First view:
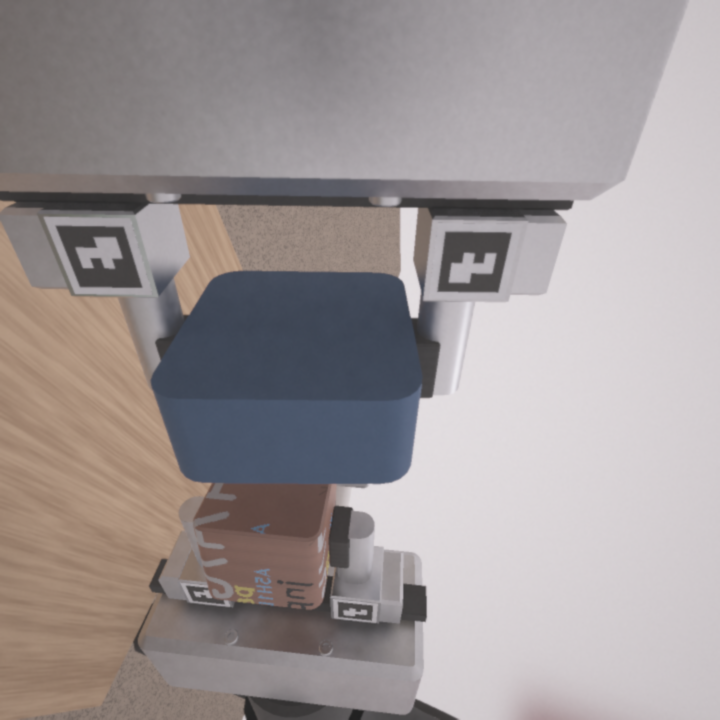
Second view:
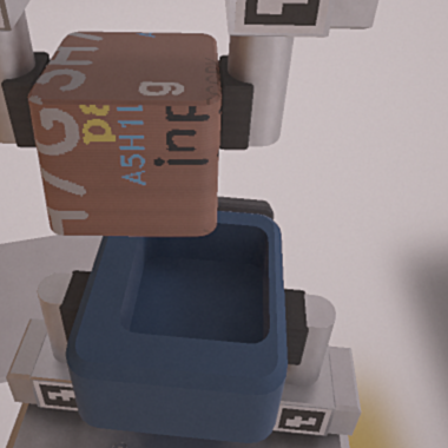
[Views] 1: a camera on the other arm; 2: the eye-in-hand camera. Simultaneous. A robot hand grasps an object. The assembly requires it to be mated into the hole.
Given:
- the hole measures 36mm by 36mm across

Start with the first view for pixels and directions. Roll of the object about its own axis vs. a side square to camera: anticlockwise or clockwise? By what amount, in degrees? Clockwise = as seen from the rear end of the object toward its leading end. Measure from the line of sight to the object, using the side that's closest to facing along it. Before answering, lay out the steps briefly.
Across its leading end, its midline runs from (215, 479) to (327, 489)
Square to the camera, that would run from (210, 493) to (327, 475)
So it's rolled about 19° anticlockwise
Final answer: Anticlockwise, 19°

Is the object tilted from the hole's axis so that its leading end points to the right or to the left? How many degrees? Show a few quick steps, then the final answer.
Leading end at (270, 484)
30 mm back along its center line: (277, 550)
If it were straight, that would be at (280, 542)
The difference has a component of 3.3 px to the left
At about 3.12 px/mm, that's 3.3 / 3.12 = 1.1 mm
Its rear end leans asin(1.1 / 30) = 2° that way, so its leading end points to the right
Final answer: Right, 2°

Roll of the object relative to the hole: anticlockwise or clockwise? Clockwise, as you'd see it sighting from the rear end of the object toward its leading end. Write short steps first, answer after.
Across its leading end, its midline runs from (215, 479) to (327, 489)
Matched to the hole, that would run from (213, 483) to (328, 485)
So it's rolled about 6° anticlockwise
Final answer: Anticlockwise

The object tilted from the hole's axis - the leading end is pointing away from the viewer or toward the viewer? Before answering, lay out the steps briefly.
Leading end at (270, 484)
30 mm back along its center line: (277, 550)
If it were straight, that would be at (280, 542)
The difference has a component of 7.8 px toward the viewer
At about 2.79 px/mm, that's 7.8 / 2.79 = 2.8 mm
Its rear end leans asin(2.8 / 30) = 5° that way, so its leading end points away from the viewer
Final answer: Away
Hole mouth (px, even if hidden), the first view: (318, 409)
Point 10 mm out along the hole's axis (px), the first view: (319, 437)
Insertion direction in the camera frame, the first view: [0.02, -0.81, -0.59]
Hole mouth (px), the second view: (199, 273)
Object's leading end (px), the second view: (140, 185)
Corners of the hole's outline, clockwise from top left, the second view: (144, 216), (268, 227), (270, 345), (115, 331)
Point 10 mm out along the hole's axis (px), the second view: (200, 248)
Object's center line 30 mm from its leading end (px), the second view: (134, 68)
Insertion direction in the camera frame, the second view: [-0.03, 0.82, 0.57]
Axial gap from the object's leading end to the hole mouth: 27.8 mm
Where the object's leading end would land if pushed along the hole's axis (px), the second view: (145, 263)
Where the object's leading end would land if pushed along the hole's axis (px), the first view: (259, 414)

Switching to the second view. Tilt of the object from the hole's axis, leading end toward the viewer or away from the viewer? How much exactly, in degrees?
Toward, 6°

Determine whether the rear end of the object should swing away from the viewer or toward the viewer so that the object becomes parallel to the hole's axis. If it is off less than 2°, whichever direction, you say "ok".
Toward
